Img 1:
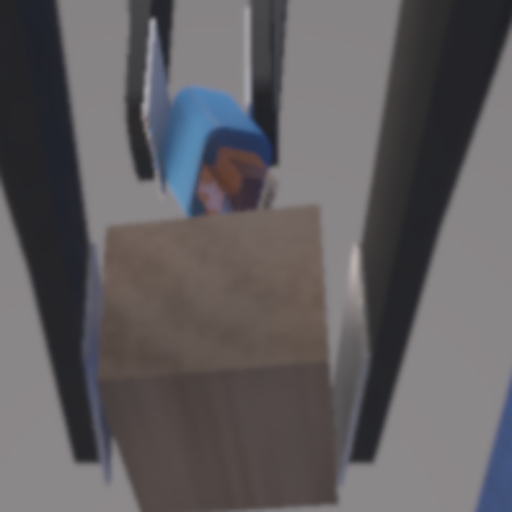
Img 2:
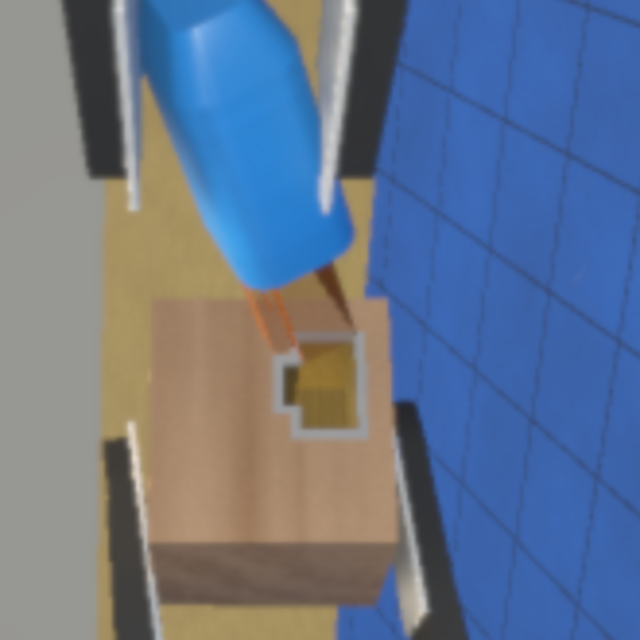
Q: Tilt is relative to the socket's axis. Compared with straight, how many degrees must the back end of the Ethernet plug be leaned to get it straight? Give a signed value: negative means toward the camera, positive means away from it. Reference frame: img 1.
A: -19°
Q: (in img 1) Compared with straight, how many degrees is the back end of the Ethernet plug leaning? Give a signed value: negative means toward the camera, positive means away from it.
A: +19°
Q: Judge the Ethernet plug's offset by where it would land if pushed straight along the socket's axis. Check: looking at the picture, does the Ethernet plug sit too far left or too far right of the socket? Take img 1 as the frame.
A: Too far left
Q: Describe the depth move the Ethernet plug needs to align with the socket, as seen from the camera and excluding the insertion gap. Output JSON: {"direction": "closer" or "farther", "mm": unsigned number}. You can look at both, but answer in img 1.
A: {"direction": "farther", "mm": 1}
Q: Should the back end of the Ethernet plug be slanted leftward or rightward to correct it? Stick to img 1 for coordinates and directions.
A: It should be slanted rightward.
